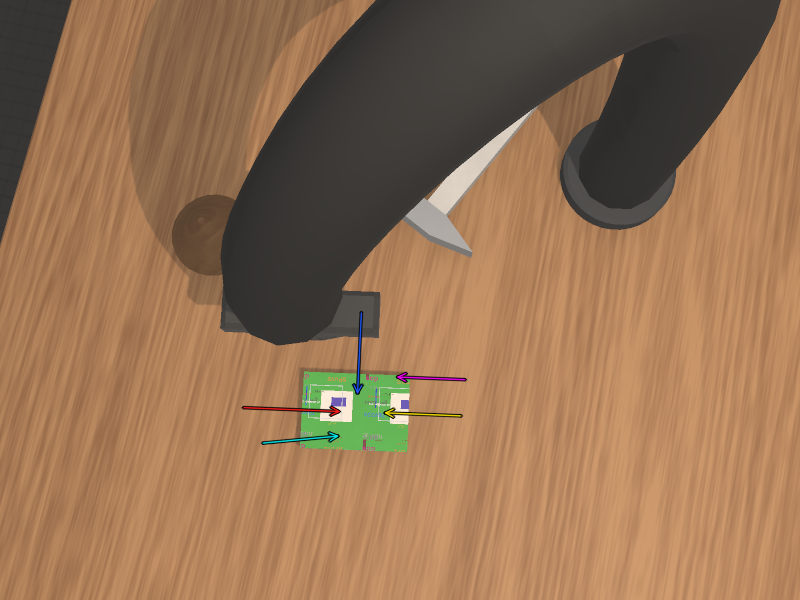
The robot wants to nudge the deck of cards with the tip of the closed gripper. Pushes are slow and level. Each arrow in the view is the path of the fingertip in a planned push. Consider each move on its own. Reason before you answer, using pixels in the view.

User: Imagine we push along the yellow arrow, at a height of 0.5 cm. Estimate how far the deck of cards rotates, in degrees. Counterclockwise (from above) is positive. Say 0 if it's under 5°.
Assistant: Center of mass: (355, 412)
Path: (461, 415) to (385, 412)
Looking along the push, its line passes 0.1 cm right of the center of mass.
That leaves almost no lever to turn it.
Answer: 0

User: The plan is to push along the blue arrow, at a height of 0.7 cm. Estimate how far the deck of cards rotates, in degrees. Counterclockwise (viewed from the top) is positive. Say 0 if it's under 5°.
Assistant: Center of mass: (355, 412)
Path: (361, 312) to (357, 392)
Looking along the push, its line passes 0.1 cm left of the center of mass.
That leaves almost no lever to turn it.
Answer: 0

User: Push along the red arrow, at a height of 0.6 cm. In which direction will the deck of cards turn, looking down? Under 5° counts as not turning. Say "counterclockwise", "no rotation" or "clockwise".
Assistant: Center of mass: (355, 412)
Path: (243, 407) to (338, 411)
The line of the push goes through the center of mass.
That leaves almost no lever to turn it.
Answer: no rotation
